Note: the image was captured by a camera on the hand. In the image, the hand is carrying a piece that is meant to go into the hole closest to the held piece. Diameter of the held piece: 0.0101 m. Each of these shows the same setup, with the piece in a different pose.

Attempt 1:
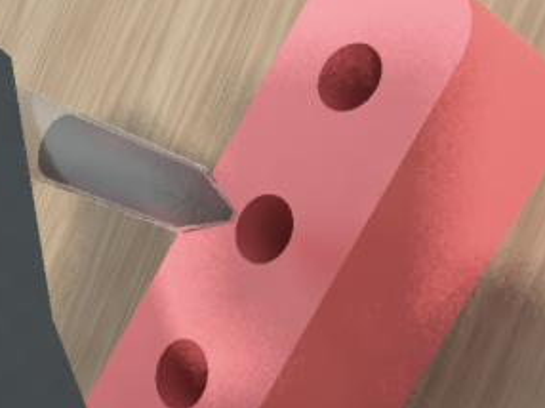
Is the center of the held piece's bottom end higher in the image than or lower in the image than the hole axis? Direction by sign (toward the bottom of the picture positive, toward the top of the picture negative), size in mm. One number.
0.0
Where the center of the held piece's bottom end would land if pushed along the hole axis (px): (263, 228)

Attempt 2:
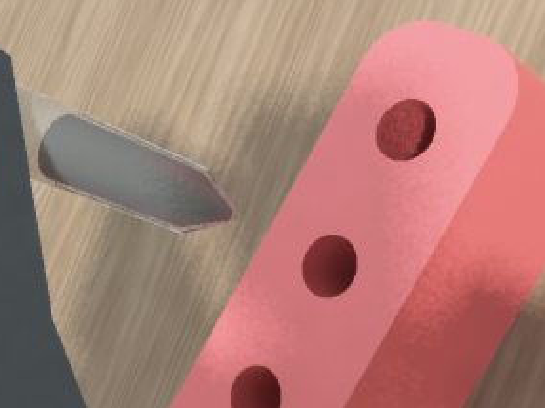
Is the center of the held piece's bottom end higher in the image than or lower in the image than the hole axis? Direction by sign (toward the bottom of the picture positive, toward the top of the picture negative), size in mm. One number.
-1.7
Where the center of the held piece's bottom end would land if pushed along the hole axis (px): (345, 261)

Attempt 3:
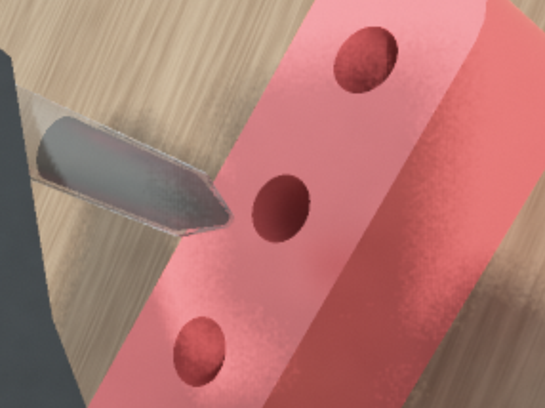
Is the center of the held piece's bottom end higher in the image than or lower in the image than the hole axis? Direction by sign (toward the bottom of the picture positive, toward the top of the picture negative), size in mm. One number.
4.8
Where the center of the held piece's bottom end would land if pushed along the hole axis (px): (272, 238)

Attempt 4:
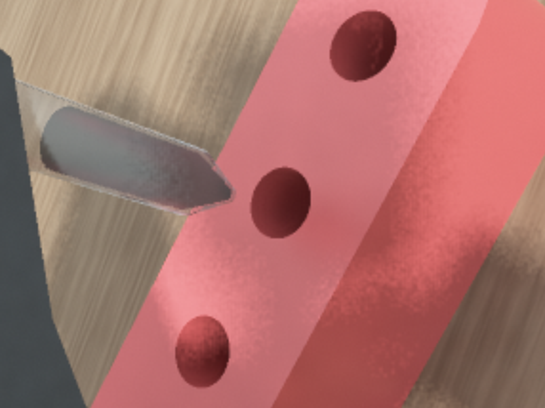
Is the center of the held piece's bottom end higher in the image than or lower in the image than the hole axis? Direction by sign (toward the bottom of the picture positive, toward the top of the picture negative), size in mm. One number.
1.4
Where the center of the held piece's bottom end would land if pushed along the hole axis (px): (258, 204)

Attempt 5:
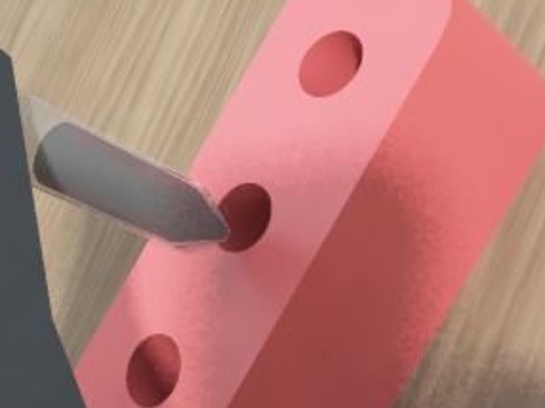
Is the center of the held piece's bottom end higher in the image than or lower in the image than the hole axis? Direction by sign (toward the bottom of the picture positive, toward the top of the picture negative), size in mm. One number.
3.4
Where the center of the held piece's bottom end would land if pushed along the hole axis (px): (231, 238)
